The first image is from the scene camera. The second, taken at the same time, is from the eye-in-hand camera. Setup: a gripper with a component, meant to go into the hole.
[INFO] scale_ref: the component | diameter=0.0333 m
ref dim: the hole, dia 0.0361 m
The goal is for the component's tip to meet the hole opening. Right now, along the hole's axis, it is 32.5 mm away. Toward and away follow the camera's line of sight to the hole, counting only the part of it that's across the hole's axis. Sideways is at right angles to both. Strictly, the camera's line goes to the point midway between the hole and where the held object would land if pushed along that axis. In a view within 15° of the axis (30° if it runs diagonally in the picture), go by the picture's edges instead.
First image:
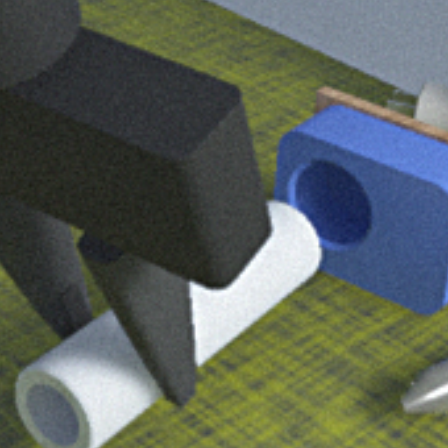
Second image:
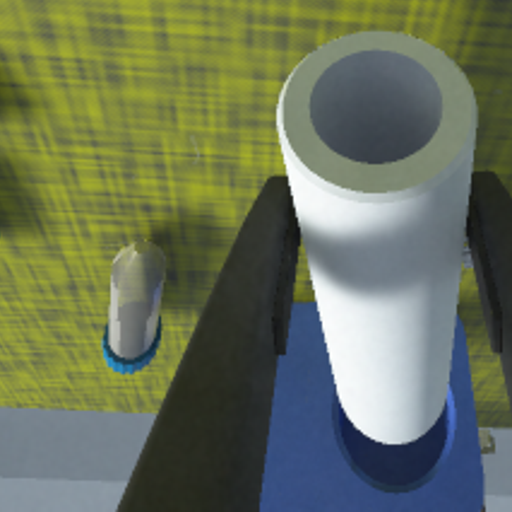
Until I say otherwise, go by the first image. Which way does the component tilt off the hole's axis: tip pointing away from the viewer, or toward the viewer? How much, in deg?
0°

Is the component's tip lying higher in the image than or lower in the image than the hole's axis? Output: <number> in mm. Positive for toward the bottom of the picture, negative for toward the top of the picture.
1

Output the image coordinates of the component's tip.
[283, 241]

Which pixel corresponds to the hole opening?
[329, 205]

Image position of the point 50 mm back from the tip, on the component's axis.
[204, 301]

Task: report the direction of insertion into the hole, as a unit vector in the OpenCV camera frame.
[0.54, -0.36, 0.76]

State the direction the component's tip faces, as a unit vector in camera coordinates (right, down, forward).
[0.54, -0.36, 0.76]

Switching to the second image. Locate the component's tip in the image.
[391, 370]

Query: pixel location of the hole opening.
[393, 408]

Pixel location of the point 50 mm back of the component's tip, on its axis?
[387, 299]

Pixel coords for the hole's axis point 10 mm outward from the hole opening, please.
[392, 399]

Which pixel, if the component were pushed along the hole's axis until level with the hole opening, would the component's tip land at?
[393, 405]

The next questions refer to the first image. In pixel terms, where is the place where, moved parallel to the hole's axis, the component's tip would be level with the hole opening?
[329, 207]
